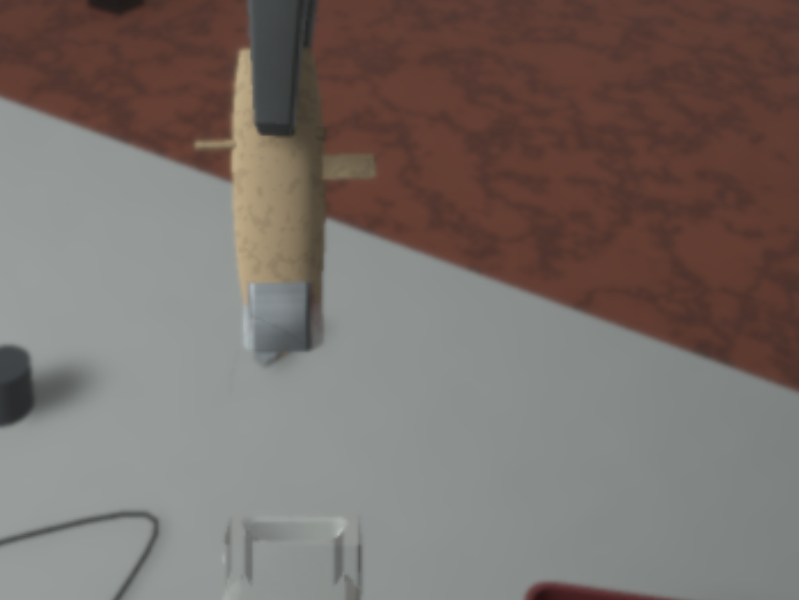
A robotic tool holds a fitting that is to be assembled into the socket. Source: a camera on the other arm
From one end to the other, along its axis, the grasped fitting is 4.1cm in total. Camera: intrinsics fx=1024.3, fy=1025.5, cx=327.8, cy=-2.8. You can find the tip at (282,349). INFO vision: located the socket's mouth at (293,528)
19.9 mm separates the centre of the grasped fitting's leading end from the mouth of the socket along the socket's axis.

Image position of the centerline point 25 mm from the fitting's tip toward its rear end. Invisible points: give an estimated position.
(278,161)
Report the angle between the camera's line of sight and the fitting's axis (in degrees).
82°
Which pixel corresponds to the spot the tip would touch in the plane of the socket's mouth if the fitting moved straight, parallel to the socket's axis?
(280,507)
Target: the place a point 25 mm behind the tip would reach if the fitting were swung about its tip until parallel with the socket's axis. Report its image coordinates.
(284,161)
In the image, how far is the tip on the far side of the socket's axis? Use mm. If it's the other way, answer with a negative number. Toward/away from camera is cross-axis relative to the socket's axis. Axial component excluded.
8.3
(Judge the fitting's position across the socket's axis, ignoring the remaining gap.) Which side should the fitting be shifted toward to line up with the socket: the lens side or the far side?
the lens side
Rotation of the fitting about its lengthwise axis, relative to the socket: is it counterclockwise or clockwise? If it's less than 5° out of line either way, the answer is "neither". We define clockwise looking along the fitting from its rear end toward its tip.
neither
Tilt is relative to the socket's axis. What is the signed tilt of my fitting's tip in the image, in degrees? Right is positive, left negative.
2°
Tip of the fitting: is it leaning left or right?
Right.
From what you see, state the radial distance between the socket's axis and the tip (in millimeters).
8.4 mm
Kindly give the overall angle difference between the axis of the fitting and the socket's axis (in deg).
3°
